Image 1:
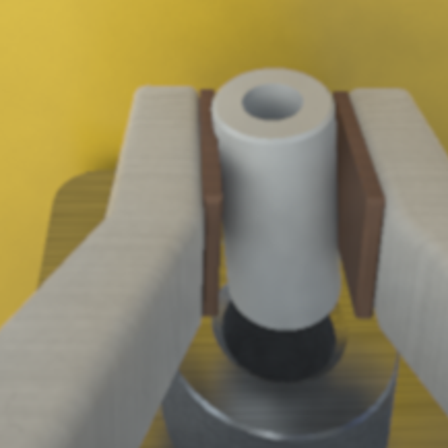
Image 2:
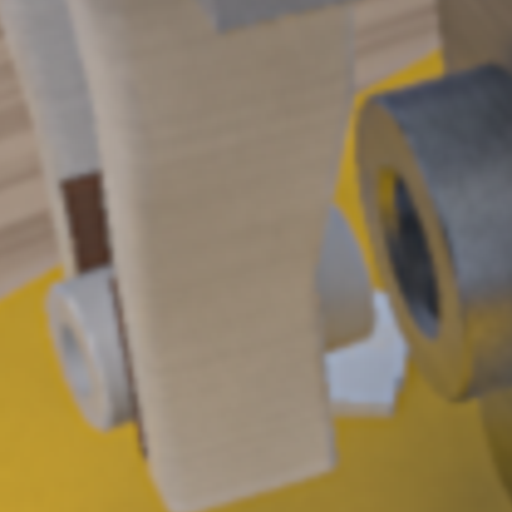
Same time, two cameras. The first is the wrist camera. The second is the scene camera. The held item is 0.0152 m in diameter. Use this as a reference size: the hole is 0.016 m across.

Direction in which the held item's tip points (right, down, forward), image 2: [0.86, -0.31, 0.40]
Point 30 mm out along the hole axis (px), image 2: x=124, y=331
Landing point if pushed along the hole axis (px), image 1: x=280, y=320
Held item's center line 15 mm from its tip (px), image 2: x=206, y=315
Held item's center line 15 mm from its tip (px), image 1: x=278, y=191
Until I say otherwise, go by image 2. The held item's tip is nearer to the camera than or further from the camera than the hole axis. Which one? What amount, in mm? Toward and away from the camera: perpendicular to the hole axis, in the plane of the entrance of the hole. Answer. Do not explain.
0.3 mm further
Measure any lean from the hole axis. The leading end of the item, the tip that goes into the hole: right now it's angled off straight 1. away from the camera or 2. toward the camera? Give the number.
1
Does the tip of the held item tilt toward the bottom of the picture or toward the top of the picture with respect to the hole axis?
Up
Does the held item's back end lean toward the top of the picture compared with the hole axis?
No
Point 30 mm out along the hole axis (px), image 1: x=291, y=138
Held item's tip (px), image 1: x=283, y=280
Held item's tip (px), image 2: x=342, y=269
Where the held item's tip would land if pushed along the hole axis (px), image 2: x=407, y=250
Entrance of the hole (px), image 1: x=278, y=321
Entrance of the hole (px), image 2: x=408, y=251
